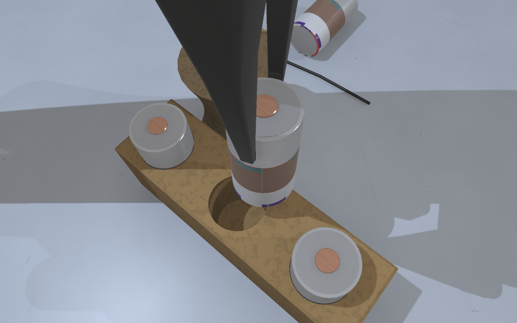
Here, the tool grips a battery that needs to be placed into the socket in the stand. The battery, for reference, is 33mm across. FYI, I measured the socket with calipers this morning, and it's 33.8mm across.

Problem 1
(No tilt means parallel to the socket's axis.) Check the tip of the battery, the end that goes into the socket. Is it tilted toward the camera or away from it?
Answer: Toward the camera
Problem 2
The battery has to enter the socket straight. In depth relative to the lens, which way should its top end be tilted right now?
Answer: Toward the lens
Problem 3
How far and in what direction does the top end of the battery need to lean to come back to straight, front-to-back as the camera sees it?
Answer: 4° toward the camera
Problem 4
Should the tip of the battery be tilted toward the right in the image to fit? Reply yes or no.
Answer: yes
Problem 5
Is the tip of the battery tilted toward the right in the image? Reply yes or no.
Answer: no
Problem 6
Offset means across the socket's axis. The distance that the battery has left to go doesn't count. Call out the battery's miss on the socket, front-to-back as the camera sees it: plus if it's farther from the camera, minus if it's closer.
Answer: +4.6 mm
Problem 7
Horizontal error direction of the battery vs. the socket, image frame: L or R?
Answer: R
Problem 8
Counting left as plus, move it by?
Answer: 15.8 mm
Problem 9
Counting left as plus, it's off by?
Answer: -15.8 mm
